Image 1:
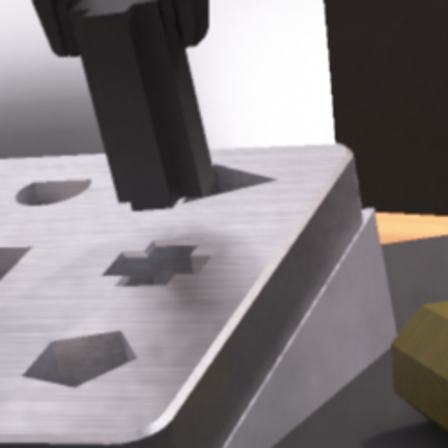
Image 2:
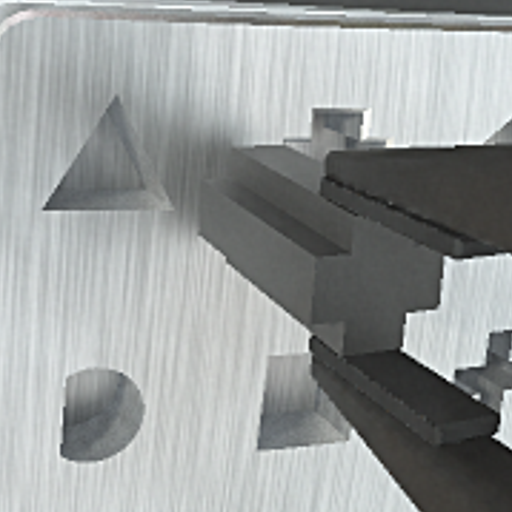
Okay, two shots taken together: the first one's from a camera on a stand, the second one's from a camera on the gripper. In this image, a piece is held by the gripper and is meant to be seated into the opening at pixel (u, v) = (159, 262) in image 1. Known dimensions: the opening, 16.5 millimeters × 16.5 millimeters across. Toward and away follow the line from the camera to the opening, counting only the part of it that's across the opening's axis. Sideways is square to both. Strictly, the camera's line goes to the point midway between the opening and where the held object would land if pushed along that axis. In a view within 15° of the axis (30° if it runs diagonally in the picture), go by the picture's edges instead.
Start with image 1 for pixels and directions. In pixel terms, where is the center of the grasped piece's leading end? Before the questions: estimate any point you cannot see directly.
(167, 191)
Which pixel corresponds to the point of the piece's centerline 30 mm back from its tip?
(127, 28)
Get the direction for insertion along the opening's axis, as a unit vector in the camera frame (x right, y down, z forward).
[0.18, 0.85, 0.49]
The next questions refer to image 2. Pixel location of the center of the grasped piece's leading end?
(255, 203)
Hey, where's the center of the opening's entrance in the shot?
(336, 169)
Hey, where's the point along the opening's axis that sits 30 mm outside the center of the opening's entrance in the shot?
(446, 218)
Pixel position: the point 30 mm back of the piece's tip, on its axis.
(358, 270)
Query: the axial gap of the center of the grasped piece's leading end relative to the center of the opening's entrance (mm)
6.5 mm
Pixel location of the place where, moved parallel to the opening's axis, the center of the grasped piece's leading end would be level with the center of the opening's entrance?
(237, 192)
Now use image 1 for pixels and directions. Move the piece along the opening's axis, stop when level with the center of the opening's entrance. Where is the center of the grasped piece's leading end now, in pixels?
(174, 224)
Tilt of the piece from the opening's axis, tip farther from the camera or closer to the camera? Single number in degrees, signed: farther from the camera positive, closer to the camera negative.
-0.6
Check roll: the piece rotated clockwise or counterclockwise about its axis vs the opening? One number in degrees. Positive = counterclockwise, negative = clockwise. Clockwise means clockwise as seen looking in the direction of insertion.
2.3
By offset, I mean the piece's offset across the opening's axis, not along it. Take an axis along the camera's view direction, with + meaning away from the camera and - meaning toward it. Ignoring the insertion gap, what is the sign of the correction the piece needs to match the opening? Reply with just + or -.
-
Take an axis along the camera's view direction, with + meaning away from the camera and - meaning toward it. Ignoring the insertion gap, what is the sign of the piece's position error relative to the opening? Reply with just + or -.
+
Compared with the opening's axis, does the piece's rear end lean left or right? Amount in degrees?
left, 1.2°
